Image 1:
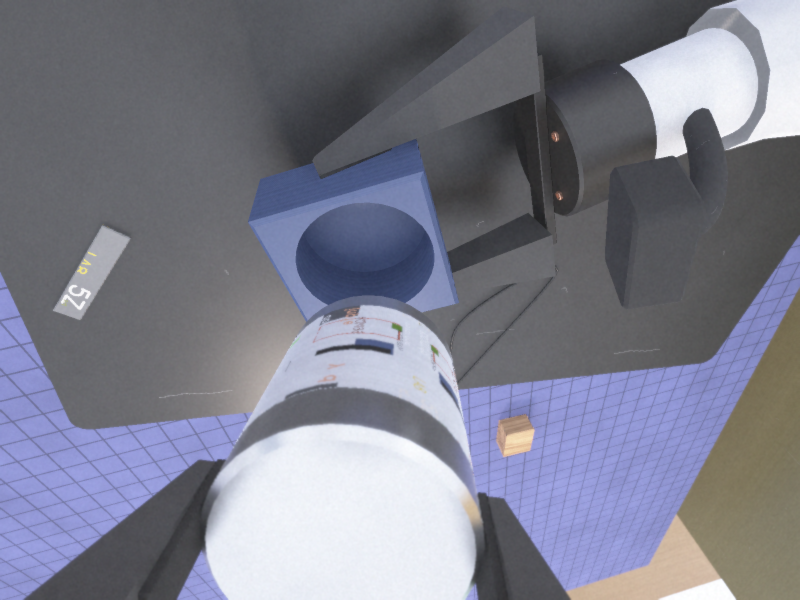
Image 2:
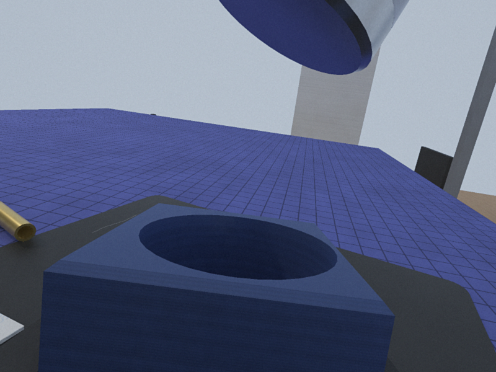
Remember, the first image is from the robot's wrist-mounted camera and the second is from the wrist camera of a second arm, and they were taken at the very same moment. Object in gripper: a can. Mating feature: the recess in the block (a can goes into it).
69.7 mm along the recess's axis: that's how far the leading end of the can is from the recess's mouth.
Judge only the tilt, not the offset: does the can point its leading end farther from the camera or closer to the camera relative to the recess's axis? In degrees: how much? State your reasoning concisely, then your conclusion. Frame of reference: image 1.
If it were straight, the can would be seen about 50° from end-on
It's seen about 27° from end-on
Its tail end leans 50 - 27 = 23° closer to the camera, so its leading end points farther from the camera
So: 23 degrees farther

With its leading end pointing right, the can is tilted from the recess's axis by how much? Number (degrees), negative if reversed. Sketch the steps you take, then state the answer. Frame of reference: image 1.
Leading end at (371, 371)
50 mm back along its center line: (356, 458)
If it were straight, that would be at (375, 507)
The difference has a component of 17.1 px left
At about 3.66 px/mm, that's 17.1 / 3.66 = 4.7 mm
Its tail end leans asin(4.7 / 50) = 5° that way, so its leading end points right
So: 5

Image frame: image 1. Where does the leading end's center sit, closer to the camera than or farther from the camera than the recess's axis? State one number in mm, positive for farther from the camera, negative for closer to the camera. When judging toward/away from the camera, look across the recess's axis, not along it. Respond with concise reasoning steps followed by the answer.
Image 1: leading end at (371, 371), recess at (365, 263)
Image 2: leading end at (281, 23), recess at (239, 238)
Let g be the gap along the axis, d the offset away from image 1's camera, and s the offset to the right in image 1
s ≈ 0.7 mm
In image 1 it looks 38.8 mm out along the axis: 0.61 g + 0.79 d = 38.8
In image 2 it looks 66.3 mm out along the axis: 0.96 g + 0.08 d - 0.27 s = 66.3
Solving: g = 69.6 mm, d = -4.7 mm
So: -4.7

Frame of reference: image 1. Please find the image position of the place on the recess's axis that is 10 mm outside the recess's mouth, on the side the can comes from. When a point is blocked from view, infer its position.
(366, 276)

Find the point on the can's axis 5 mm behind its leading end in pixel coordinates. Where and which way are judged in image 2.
(289, 8)

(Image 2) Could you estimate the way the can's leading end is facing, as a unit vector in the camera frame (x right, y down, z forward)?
[-0.52, 0.85, 0.13]

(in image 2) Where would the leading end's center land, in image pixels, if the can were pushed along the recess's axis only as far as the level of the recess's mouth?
(251, 241)

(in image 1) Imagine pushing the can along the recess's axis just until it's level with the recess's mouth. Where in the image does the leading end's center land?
(367, 255)

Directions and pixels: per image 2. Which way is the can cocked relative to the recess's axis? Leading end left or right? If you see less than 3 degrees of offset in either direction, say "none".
Left

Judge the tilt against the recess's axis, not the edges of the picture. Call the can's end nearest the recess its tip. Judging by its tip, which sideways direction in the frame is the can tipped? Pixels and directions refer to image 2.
Left
